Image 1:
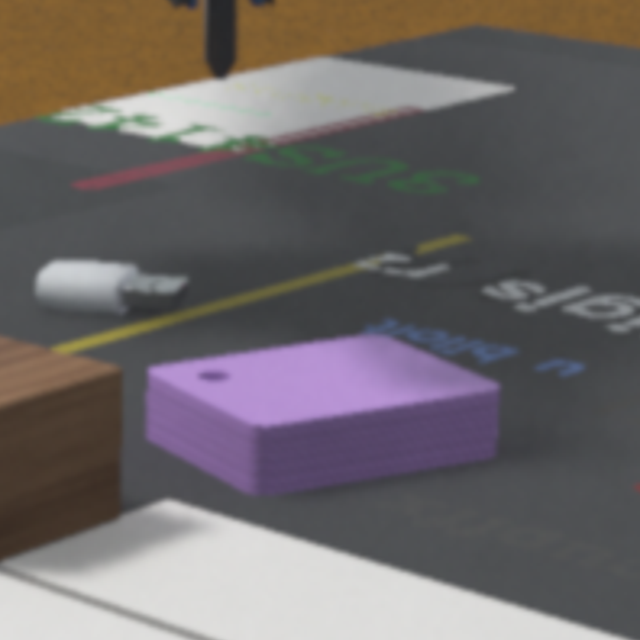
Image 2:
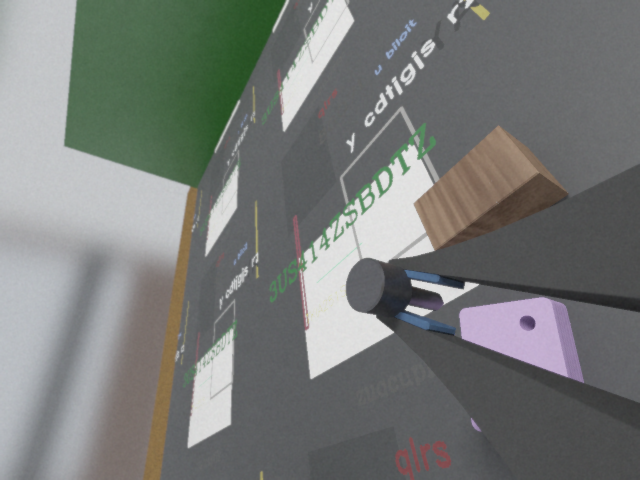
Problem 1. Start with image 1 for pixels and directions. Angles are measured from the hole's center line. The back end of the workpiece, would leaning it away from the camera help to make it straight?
No
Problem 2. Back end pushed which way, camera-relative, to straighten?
Toward the camera.
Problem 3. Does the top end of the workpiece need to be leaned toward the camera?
Yes
